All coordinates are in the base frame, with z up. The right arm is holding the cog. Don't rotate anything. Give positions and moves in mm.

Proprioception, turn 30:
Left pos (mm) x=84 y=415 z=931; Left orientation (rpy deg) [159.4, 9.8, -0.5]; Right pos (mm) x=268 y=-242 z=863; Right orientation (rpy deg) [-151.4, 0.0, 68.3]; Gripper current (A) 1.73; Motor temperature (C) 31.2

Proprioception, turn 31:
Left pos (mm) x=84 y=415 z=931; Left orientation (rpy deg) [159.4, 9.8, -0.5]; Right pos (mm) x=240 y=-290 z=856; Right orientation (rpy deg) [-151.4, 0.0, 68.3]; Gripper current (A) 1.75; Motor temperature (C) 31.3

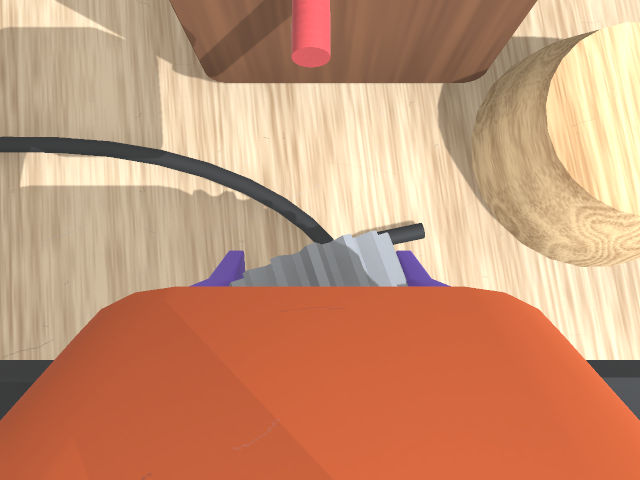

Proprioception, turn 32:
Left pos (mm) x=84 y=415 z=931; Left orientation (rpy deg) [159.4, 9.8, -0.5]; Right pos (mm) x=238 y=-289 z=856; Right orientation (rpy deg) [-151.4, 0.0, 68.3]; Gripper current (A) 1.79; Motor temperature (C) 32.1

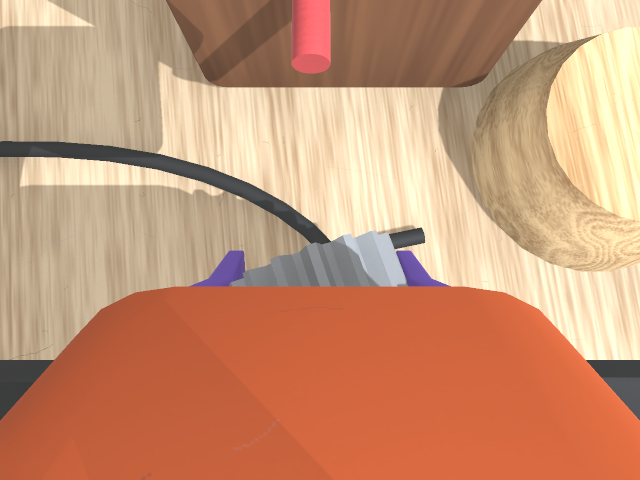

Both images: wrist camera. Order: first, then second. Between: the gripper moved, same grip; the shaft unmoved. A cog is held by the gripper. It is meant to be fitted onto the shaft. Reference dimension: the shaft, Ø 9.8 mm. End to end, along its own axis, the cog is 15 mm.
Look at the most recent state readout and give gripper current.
1.79 A

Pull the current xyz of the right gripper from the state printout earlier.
x=238 y=-289 z=856

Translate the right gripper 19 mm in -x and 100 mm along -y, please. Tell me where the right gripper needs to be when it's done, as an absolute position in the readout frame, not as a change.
x=219 y=-389 z=856
